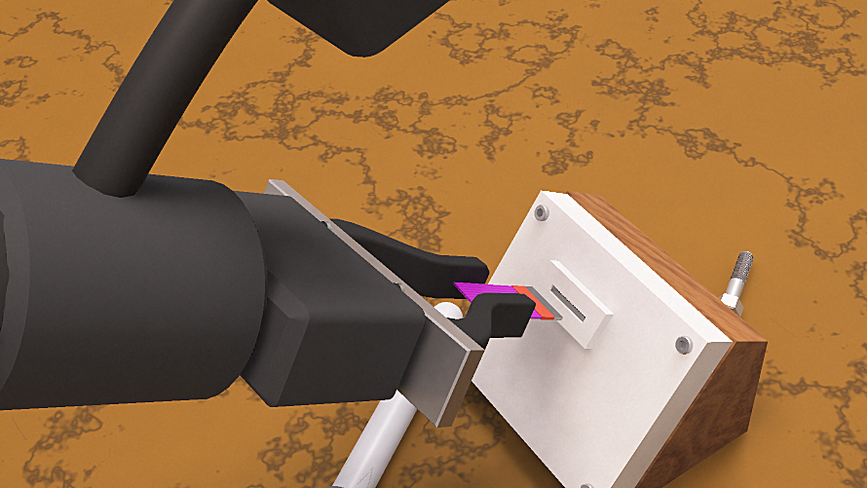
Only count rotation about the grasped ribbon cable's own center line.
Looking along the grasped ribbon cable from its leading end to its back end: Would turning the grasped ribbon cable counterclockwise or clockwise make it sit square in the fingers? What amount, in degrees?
clockwise, 7 degrees
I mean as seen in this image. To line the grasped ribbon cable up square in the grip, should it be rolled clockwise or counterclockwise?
counterclockwise
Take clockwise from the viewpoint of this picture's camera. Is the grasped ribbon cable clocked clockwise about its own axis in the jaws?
yes
